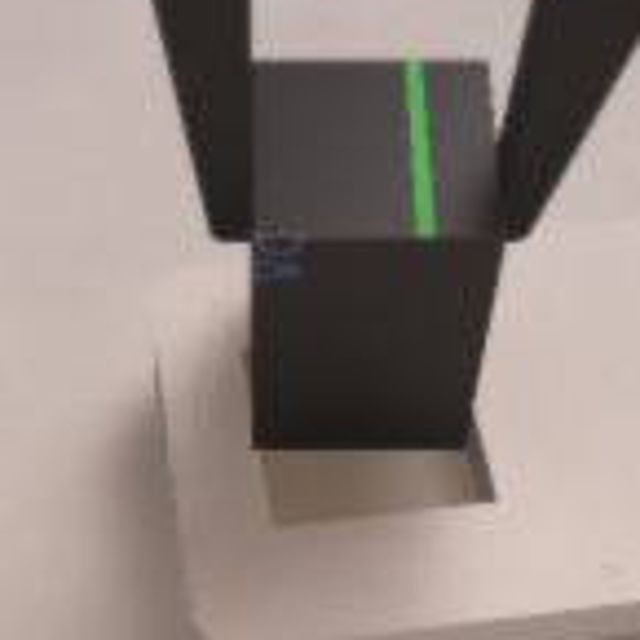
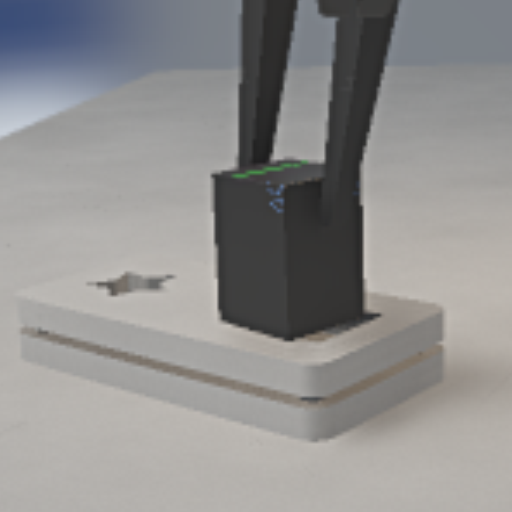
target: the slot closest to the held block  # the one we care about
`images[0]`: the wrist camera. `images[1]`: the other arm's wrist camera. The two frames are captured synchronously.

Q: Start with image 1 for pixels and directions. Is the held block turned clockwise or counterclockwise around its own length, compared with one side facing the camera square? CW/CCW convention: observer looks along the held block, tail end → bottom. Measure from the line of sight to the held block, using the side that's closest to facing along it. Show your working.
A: Across its bottom, its midline runs from (250,365) to (457,365)
Square to the camera, that would run from (251,356) to (457,373)
So it's rolled about 6° counterclockwise
Answer: counterclockwise
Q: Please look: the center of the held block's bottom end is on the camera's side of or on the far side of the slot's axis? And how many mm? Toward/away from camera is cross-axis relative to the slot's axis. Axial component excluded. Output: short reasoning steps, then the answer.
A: Image 1: bottom at (354,365), slot at (365,423)
Image 2: bottom at (291,319), slot at (310,319)
Let g be the gap along the axis, d the offset away from image 1's camera, and s the offset to the right in image 1
s ≈ -1.6 mm
In image 1 it looks 5.2 mm out along the axis: 0.59 g + 0.81 d + 0.01 s = 5.2
In image 2 it looks 0.1 mm out along the axis: 0.96 g - 0.17 d + 0.23 s = 0.1
Solving: g = 1.4 mm, d = 5.4 mm
Answer: far side, 5.4 mm
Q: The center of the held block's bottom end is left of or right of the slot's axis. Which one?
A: left
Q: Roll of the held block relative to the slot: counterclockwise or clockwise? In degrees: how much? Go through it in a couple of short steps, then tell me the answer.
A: Across its bottom, its midline runs from (250,365) to (457,365)
Matched to the slot, that would run from (251,376) to (455,353)
So it's rolled about 8° clockwise
Answer: clockwise, 8°
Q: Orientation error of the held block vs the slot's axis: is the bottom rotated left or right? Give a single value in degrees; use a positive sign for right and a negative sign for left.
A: 0
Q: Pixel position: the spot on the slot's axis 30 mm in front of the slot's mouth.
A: (390,191)
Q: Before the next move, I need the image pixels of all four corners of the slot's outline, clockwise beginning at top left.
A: (241,348), (451,325), (498,501), (273,528)
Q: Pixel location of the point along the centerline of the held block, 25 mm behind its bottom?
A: (371,171)
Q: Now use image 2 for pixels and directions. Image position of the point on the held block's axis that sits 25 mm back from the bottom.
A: (286,187)
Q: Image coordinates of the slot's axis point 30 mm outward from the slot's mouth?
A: (304,163)
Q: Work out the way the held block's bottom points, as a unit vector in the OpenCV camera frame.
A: [0.04, 0.97, 0.25]
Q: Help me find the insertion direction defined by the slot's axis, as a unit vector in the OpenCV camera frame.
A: [0.04, 0.97, 0.25]
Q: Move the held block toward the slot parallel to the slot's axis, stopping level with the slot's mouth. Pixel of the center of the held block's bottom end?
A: (292,327)
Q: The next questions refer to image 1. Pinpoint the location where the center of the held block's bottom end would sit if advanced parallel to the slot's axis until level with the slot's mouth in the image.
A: (353,374)
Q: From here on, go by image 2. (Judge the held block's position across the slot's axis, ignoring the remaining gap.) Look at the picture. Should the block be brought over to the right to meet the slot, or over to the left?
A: right
